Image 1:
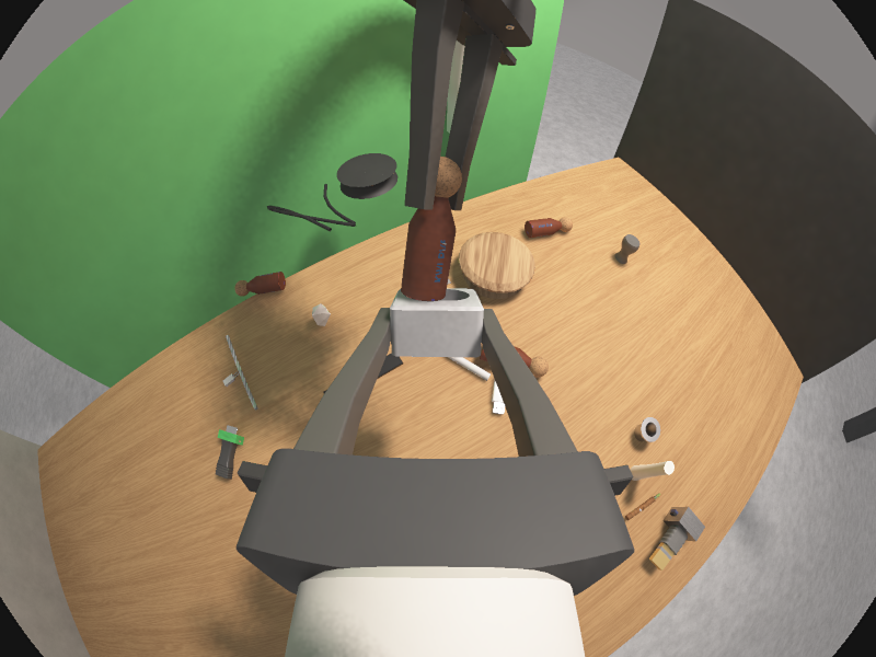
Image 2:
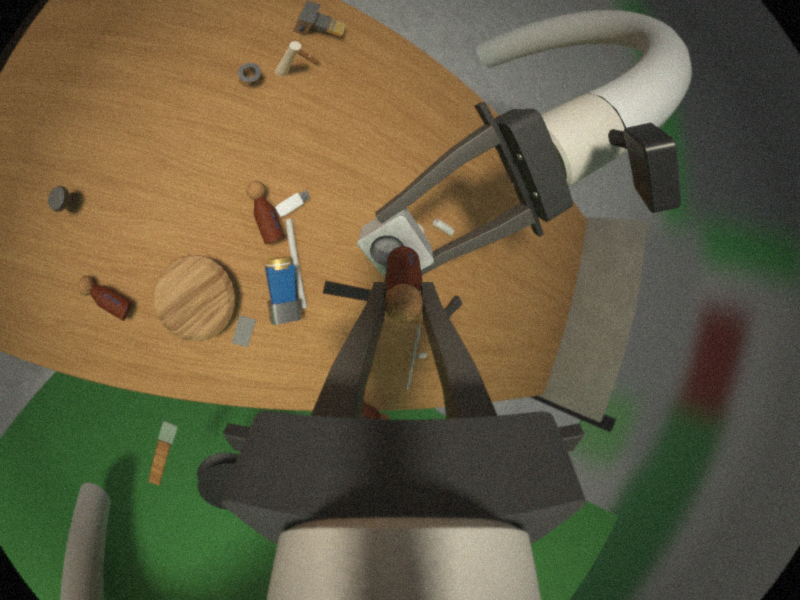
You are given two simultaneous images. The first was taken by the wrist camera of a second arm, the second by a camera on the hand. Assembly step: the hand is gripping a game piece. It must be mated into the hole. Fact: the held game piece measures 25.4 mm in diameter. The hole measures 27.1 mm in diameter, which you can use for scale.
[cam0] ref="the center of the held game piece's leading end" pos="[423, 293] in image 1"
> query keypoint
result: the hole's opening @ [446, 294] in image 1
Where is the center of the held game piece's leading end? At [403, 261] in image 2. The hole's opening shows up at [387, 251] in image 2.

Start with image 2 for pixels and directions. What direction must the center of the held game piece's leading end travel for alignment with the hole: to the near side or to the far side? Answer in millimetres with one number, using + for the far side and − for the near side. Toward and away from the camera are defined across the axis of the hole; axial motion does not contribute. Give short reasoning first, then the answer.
Image 2: leading end at [403, 261], hole at [387, 251]
Image 1: leading end at [423, 293], hole at [446, 294]
Let g be the gap along the axis, d the offset away from image 2's camera, and s the offset to the right in image 2
s ≈ 12.6 mm
In image 2 it looks 6.9 mm out along the axis: 0.49 g + 0.87 d - 0.05 s = 6.9
In image 1 it looks 0.3 mm out along the axis: 0.97 g + 0.14 d - 0.21 s = 0.3
Solving: g = 1.9 mm, d = 7.6 mm
Final answer: -7.6
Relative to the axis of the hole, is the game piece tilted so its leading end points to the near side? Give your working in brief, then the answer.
If it were straight, the game piece would be seen about 31° from end-on
It's seen about 22° from end-on
Its rear end leans 31 - 22 = 9° to the near side, so its leading end points to the far side
Final answer: no
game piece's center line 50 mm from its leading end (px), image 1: [435, 204]
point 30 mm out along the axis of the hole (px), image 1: [447, 243]
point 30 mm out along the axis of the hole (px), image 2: [385, 272]
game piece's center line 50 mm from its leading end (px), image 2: [403, 291]
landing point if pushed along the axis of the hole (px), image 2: [403, 259]
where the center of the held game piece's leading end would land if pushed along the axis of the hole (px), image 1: [423, 296]
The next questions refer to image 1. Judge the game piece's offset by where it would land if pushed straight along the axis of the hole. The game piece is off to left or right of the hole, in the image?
Left
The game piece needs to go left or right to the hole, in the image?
Right
